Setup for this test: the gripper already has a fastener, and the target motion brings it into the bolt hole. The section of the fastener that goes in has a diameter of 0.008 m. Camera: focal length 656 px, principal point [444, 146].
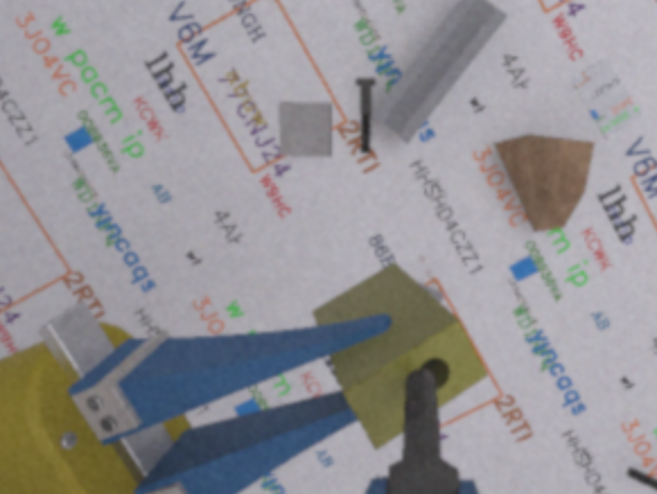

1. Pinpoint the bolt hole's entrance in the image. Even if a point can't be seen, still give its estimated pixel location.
[434, 374]
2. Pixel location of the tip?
[420, 383]
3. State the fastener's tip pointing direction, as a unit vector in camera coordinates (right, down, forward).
[-0.04, -0.02, 1.00]
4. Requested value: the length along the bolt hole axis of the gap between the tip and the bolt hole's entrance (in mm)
6.4
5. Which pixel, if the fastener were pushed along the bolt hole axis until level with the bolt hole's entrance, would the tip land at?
[414, 374]
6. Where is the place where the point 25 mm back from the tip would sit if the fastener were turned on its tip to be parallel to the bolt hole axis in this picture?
[451, 426]
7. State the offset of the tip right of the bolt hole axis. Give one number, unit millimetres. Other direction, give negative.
-5.4
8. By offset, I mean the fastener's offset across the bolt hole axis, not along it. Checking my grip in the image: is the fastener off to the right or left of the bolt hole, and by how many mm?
Left, 5.4 mm
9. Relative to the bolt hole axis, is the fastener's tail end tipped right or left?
Left
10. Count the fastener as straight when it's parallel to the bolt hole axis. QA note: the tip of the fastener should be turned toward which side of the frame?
Left
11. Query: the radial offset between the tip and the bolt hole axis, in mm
5.4
